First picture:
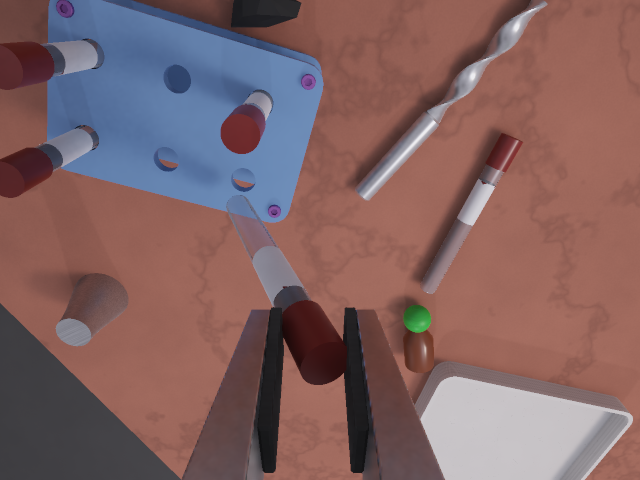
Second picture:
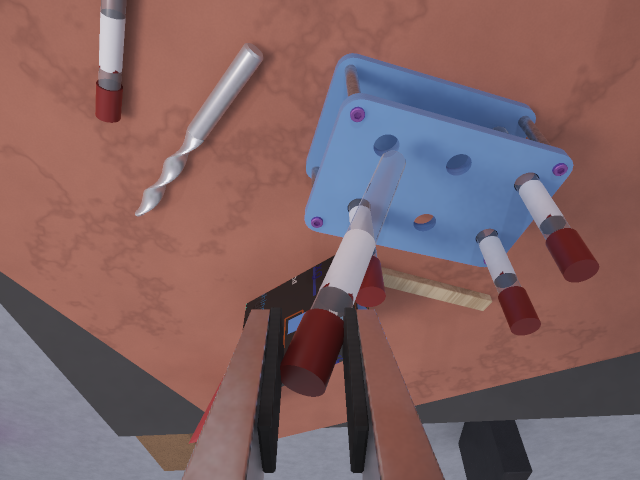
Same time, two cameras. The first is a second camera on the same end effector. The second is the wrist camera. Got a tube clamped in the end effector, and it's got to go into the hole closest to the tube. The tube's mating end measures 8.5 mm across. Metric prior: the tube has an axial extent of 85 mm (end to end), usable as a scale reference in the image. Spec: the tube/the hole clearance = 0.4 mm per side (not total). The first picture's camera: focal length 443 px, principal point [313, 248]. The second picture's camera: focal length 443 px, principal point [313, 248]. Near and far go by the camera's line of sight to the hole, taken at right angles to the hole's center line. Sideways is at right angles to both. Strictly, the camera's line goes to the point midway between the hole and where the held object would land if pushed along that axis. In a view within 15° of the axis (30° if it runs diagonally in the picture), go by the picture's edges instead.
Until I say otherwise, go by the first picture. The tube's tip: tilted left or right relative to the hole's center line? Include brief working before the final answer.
Tip at [237, 205]
50 mm back along its center line: [276, 274]
If it were straight, that would be at [207, 279]
The difference has a component of 60.8 px right
At about 3.99 px/mm, that's 60.8 / 3.99 = 15.2 mm
Its rear end leans asin(15.2 / 50) = 18° that way, so its tip points left
Answer: left
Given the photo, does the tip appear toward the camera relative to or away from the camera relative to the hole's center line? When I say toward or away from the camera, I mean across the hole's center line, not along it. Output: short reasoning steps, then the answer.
The first picture: tip at [237, 205], hole at [243, 180]
The second picture: tip at [393, 160], hole at [386, 146]
Let g be the gap along the axis, d the offset away from the first picture's camera, and s the offset to the right in the first picture
s ≈ 1.7 mm
In the first picture it looks 8.8 mm out along the axis: 0.35 g + 0.94 d - 0.01 s = 8.8
In the second picture it looks 5.2 mm out along the axis: 0.52 g - 0.62 d - 0.59 s = 5.2
Solving: g = 16.0 mm, d = 3.4 mm
Answer: away
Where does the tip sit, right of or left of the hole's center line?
right
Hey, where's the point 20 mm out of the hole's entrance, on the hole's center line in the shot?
[234, 199]
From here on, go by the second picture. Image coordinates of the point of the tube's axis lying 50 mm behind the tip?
[351, 261]
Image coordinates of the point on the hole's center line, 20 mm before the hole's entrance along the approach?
[393, 177]
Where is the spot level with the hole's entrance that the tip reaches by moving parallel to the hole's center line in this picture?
[387, 136]
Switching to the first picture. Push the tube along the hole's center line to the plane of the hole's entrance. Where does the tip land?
[244, 189]
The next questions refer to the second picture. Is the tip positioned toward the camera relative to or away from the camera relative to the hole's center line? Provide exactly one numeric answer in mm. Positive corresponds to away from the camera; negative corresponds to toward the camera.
-3.7
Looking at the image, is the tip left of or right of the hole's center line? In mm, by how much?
right, 1.1 mm
